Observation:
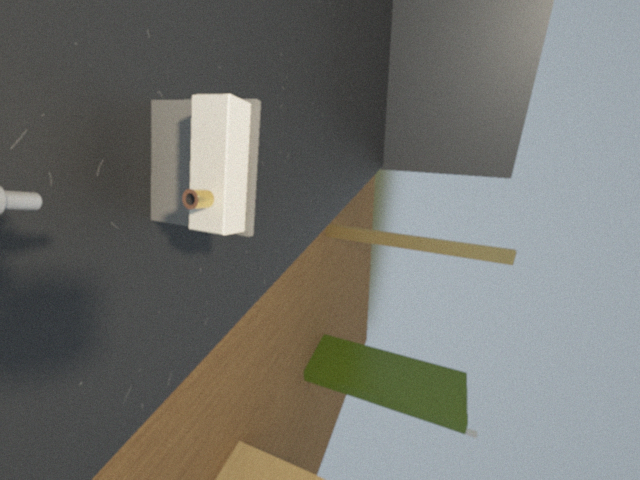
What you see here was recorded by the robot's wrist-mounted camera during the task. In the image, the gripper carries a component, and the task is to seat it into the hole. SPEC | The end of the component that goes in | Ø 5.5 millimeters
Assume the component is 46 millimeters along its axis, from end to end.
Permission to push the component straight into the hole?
No. Tilt the component's rear end 4° toward the bottom of the picture and 8° further from the camera, pivoting on its tip. Shift the component 1.3 mm further from the camera. Then slide it straight in.
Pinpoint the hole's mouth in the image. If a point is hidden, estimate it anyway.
(190, 199)
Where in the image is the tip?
(37, 201)
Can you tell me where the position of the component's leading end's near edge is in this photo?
(42, 201)
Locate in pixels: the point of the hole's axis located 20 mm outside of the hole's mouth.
(156, 199)
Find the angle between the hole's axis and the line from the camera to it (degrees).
44°
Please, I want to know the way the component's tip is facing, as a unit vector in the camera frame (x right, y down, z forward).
[0.24, -0.05, 0.97]
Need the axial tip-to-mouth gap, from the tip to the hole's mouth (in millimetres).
64.6 mm
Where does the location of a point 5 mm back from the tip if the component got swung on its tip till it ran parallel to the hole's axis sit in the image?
(17, 202)
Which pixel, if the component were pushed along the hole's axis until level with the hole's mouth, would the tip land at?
(192, 199)
